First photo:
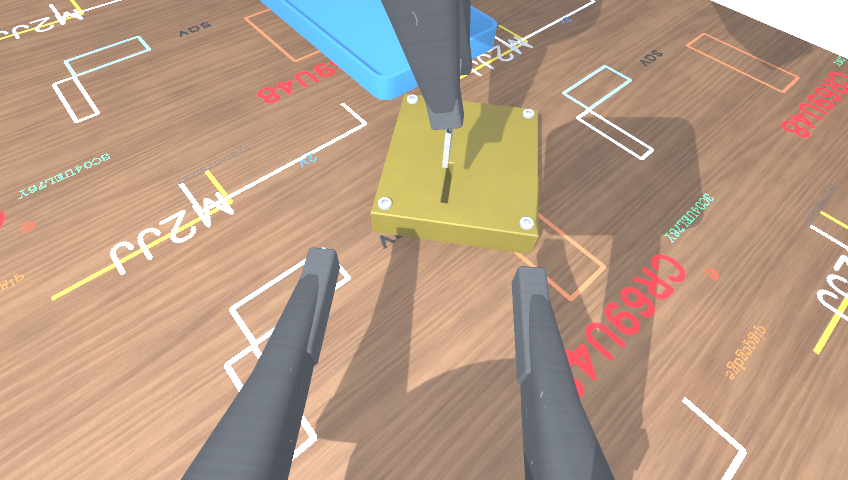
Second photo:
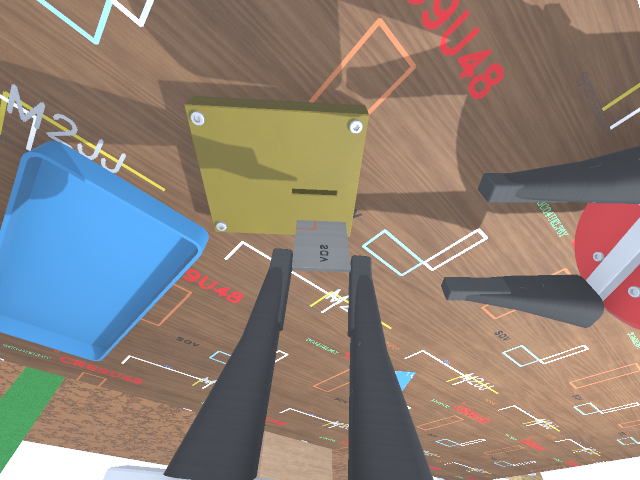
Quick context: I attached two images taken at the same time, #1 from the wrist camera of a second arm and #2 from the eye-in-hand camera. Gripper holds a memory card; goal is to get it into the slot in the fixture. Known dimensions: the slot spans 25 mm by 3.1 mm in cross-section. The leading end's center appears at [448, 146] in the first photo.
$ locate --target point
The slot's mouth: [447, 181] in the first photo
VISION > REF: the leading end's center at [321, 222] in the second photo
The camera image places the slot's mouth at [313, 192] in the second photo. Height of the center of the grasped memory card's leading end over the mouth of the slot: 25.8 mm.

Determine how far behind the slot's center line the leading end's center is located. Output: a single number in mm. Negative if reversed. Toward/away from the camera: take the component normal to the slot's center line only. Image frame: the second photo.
1
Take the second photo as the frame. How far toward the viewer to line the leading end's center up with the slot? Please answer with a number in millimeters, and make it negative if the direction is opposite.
1
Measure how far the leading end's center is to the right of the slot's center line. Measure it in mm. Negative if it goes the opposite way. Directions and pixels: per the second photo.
4
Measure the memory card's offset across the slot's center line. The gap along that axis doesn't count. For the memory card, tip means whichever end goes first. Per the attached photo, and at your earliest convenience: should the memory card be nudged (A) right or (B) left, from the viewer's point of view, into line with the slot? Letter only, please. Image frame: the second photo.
B
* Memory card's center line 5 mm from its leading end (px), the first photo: [449, 137]
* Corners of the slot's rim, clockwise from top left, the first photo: [447, 162], [453, 163], [447, 202], [440, 201]
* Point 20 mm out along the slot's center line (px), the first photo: [451, 150]
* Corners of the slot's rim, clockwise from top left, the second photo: [291, 189], [336, 191], [336, 195], [291, 193]
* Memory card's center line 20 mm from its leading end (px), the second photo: [321, 249]
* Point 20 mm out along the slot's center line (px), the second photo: [313, 213]
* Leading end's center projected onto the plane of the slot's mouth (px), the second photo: [321, 194]
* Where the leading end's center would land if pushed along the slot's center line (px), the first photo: [443, 187]
